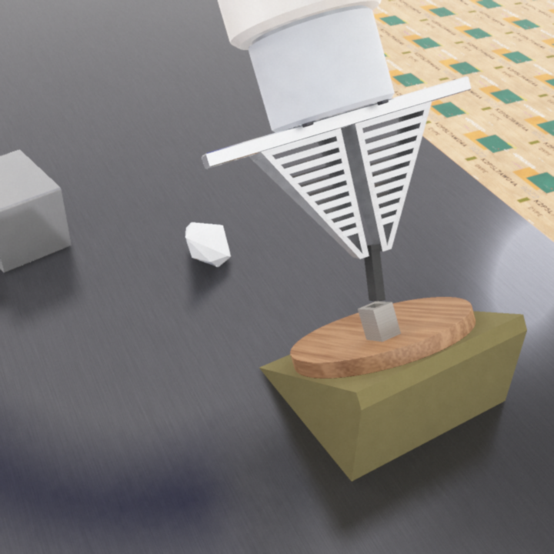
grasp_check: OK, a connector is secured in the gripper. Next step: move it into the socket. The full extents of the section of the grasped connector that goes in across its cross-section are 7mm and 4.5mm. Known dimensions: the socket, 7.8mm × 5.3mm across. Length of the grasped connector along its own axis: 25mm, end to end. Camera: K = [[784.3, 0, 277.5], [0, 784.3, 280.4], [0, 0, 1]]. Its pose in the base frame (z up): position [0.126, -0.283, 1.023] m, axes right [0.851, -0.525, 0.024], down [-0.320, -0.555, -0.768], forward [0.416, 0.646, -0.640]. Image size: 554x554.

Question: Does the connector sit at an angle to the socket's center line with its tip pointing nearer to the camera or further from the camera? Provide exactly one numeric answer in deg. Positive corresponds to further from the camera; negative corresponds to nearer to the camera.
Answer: -5

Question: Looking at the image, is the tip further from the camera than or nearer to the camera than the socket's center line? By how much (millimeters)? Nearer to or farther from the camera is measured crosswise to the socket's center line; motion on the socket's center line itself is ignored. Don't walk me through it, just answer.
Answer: 2.8 mm nearer

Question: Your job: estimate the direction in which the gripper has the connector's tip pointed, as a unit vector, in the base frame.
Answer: [-0.18, -0.57, -0.80]

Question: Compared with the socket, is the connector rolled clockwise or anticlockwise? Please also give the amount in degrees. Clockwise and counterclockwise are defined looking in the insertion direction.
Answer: Can't tell exactly from this view: probably between 24 degrees clockwise and 7 degrees anticlockwise. I'd look again from closer, or from another side.

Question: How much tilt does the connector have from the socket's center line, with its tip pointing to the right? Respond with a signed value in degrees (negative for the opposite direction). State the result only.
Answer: -9

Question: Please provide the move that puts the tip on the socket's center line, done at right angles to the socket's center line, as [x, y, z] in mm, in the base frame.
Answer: [0.0, 2.7, -1.9]

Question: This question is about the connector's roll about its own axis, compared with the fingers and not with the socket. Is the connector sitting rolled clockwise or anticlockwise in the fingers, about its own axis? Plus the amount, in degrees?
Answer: Can't tell exactly from this view: probably between 11 degrees clockwise and 19 degrees anticlockwise. I'd look again from closer, or from another side.

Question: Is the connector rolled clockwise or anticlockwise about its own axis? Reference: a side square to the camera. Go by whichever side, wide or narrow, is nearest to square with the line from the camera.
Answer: anticlockwise
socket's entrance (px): (374, 305)
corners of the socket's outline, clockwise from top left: (365, 307), (374, 303), (384, 303), (374, 307)
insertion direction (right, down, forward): [0.28, 0.95, 0.15]
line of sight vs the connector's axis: 84 degrees
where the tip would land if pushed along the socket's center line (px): (378, 305)
